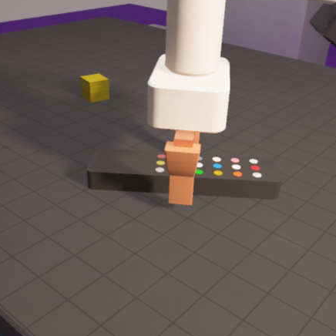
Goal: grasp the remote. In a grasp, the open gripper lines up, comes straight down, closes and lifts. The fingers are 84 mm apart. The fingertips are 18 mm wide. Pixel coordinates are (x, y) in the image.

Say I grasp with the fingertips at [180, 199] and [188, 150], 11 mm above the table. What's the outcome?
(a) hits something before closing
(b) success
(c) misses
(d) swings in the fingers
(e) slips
b
